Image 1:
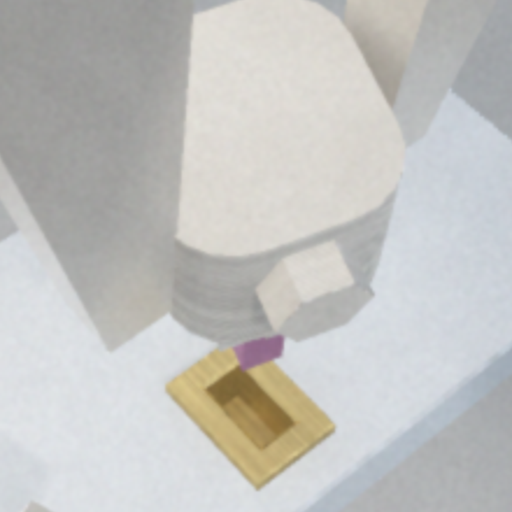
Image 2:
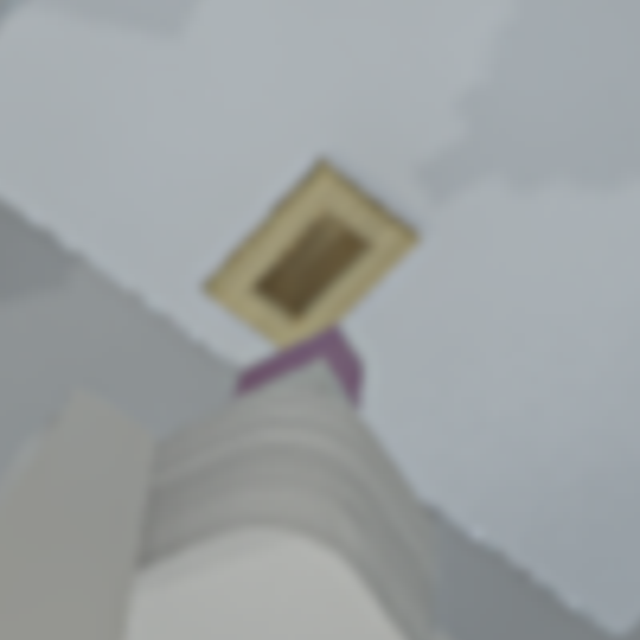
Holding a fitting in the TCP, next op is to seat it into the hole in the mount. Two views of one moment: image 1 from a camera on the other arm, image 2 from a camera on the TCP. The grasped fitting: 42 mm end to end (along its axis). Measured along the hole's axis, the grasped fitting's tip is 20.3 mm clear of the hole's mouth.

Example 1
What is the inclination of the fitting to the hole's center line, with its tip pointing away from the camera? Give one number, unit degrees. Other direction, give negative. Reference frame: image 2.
-1
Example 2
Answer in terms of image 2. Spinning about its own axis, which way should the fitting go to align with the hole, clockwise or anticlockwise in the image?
It should go anticlockwise.
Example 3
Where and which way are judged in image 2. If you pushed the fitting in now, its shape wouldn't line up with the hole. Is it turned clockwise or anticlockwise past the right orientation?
It's turned clockwise past it.
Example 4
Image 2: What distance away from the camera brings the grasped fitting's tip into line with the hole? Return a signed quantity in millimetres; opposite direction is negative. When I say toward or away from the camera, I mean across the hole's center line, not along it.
0.9
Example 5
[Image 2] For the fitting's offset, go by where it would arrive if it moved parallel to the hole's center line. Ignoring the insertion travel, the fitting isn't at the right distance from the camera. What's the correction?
Move it farther from the camera.
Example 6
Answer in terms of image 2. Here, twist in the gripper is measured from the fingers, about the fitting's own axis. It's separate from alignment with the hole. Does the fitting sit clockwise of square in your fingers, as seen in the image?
Yes
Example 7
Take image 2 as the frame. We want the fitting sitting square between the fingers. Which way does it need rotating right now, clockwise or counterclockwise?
It needs rotating counterclockwise, by 18°.
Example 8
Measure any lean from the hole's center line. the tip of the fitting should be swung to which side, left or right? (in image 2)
left
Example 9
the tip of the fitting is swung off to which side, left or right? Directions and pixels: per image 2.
right
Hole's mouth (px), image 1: (250, 403)
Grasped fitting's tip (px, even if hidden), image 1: (245, 327)
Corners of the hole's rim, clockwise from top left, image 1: (205, 386), (239, 361), (295, 420), (261, 445)
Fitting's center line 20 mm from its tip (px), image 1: (249, 243)
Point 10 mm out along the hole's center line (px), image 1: (251, 364)
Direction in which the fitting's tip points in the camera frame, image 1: [0.00, 0.35, 0.94]
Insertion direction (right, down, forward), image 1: [0.00, 0.46, 0.89]
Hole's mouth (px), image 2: (310, 269)
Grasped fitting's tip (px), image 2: (303, 364)
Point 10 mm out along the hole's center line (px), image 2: (312, 317)
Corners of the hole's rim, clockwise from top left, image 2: (325, 214), (369, 247), (296, 322), (252, 290)
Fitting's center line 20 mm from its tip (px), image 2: (277, 494)
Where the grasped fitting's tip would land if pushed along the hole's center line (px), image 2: (300, 261)
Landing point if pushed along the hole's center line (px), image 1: (242, 409)
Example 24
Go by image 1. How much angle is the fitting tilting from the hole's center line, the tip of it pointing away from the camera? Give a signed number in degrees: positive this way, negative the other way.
7
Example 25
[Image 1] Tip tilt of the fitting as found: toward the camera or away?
As found, the tip is tilted 7° away from the camera.
